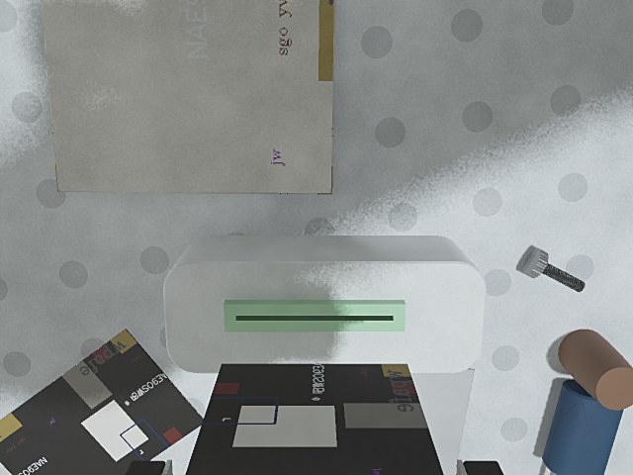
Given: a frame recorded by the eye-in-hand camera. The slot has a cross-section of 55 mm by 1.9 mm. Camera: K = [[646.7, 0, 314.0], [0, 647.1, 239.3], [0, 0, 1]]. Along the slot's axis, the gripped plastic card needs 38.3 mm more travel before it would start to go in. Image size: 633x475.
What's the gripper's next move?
It's lined up and straight, so slide it straight in.
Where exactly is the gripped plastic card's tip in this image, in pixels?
(314, 364)
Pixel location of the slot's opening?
(314, 318)
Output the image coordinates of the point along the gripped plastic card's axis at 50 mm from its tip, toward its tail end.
(314, 463)
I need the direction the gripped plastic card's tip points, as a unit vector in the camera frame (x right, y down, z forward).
[0.00, -0.24, 0.97]
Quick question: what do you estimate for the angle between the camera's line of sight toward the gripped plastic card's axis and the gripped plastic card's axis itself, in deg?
25 degrees
